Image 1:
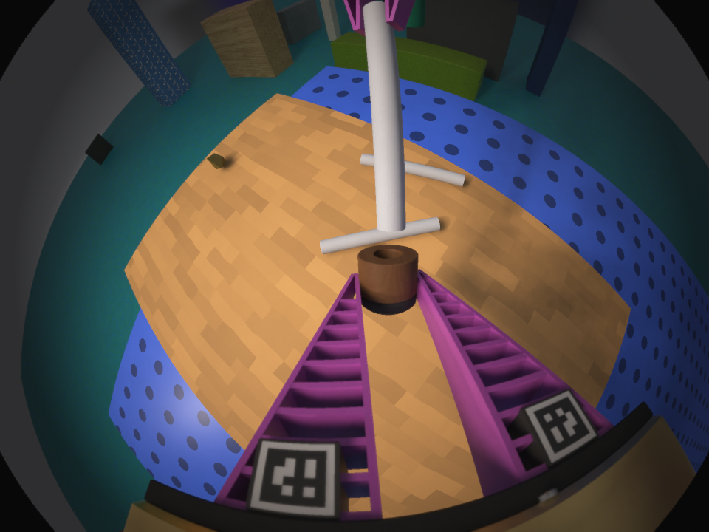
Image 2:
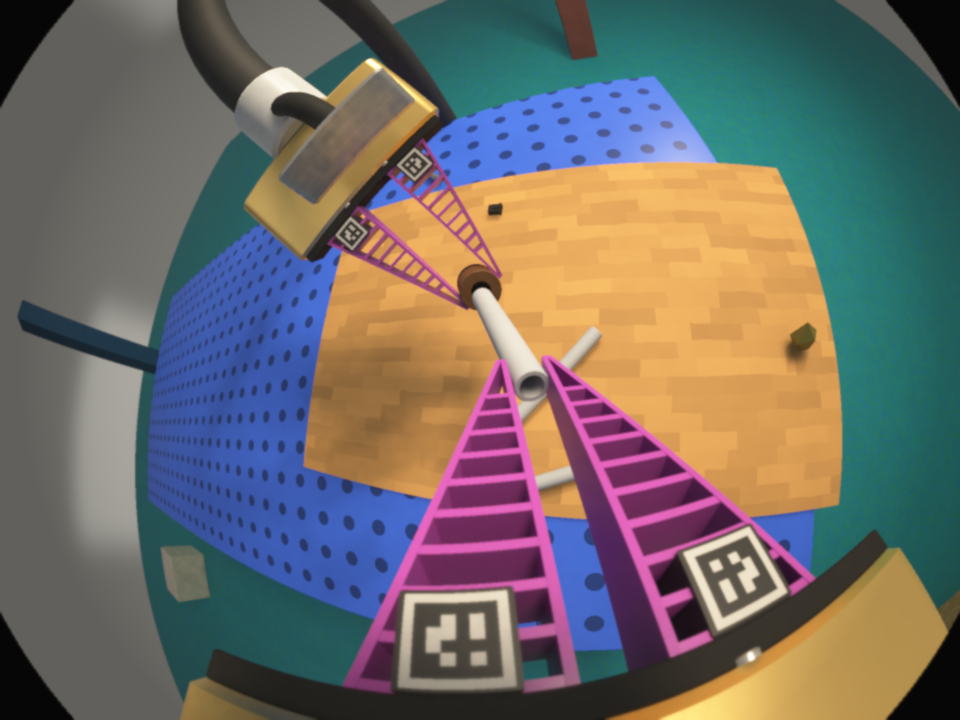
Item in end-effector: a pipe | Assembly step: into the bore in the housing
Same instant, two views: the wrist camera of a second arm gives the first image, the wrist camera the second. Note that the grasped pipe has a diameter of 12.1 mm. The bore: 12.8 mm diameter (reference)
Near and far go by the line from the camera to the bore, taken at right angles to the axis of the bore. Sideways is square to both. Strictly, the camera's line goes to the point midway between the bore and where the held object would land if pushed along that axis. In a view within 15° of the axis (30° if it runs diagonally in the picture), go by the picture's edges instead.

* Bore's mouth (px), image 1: (387, 253)
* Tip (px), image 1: (391, 228)
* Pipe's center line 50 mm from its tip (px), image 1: (386, 107)
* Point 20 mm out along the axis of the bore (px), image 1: (387, 207)
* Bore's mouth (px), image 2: (481, 291)
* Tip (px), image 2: (482, 298)
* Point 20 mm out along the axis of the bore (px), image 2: (486, 300)
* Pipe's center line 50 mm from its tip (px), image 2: (499, 328)
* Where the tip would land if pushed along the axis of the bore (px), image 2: (479, 293)
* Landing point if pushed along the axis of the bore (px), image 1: (391, 253)
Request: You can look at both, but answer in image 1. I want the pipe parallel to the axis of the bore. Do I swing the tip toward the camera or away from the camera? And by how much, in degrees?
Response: 0°
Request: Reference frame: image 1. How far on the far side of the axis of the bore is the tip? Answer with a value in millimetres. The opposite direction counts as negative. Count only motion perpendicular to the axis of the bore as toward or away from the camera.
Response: 0.4
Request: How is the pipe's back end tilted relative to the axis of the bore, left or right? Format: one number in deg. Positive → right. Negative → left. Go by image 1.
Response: 0
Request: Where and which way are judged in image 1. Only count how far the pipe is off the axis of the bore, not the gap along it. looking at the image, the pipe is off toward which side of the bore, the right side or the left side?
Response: the right side
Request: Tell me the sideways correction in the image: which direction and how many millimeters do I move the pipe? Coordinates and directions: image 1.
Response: Left, 1.6 mm
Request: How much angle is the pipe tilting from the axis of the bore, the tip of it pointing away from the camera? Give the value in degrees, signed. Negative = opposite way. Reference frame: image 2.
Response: 0
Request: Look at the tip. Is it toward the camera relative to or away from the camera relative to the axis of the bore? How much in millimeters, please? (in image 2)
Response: Away, 0.5 mm
